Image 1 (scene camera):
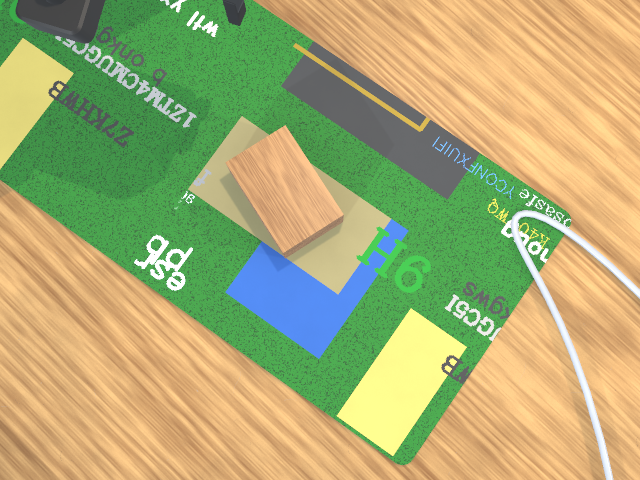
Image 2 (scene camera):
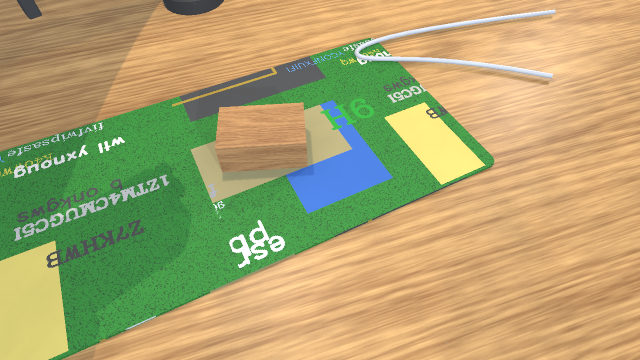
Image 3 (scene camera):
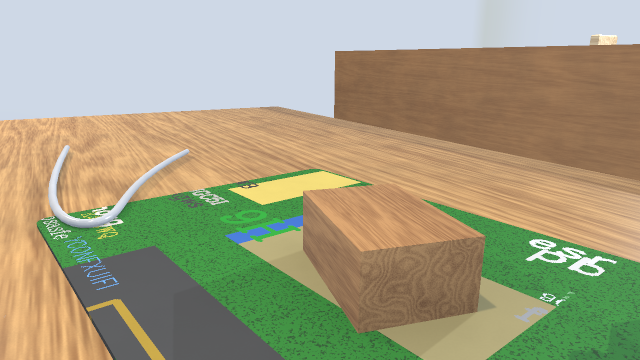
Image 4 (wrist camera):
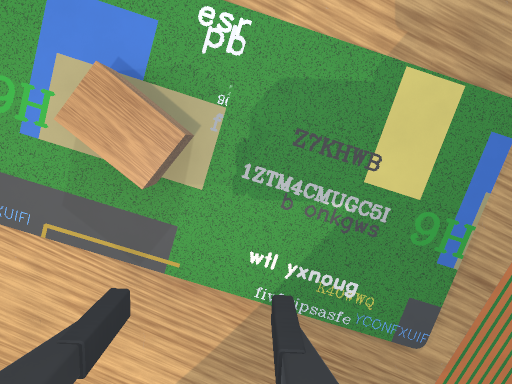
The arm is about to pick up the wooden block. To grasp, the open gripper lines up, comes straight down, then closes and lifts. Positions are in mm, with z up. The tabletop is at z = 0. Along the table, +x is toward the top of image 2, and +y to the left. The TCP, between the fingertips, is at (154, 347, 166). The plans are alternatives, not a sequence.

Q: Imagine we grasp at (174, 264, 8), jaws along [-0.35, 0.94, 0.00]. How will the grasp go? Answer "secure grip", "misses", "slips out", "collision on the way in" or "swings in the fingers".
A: collision on the way in

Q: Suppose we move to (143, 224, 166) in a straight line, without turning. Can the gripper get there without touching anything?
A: Yes

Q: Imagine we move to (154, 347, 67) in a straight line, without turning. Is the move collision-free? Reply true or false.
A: true
